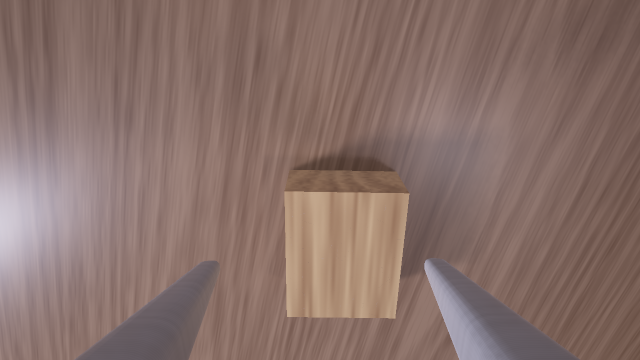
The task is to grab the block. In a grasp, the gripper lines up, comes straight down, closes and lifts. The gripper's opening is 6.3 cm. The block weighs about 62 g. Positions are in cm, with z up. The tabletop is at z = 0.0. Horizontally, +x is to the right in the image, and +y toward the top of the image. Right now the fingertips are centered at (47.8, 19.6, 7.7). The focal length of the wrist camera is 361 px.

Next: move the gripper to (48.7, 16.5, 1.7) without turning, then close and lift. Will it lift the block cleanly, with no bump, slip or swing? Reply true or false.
true

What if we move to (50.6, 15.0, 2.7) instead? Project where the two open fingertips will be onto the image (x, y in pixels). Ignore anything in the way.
(313, 288) and (443, 287)

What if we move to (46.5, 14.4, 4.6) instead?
(219, 326) and (362, 325)

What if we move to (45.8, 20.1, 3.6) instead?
(195, 199) and (349, 197)

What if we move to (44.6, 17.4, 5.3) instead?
(161, 281) and (321, 279)

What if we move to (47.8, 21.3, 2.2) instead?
(249, 161) and (393, 160)

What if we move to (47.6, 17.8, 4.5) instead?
(239, 259) and (394, 258)

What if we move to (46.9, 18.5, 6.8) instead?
(203, 281) and (387, 279)
